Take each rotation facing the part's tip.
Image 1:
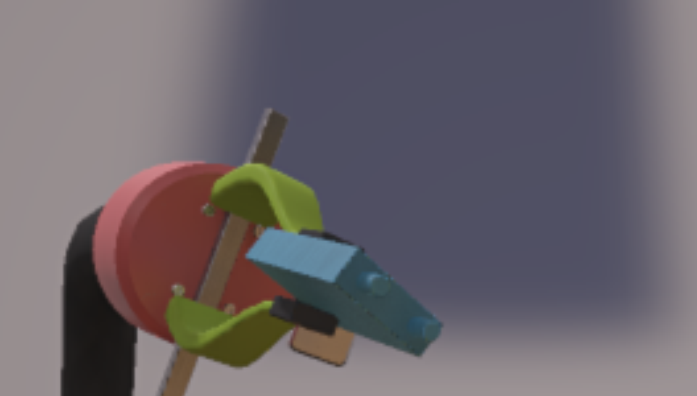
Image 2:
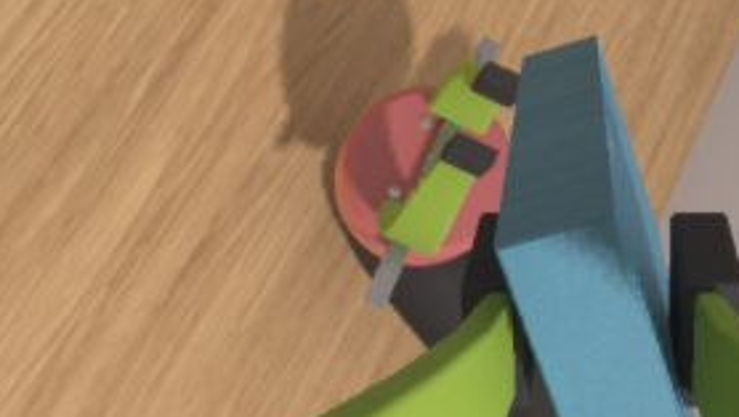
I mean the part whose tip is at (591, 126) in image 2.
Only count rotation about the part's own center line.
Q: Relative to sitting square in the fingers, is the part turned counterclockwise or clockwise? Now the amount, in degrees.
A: Clockwise, 17°
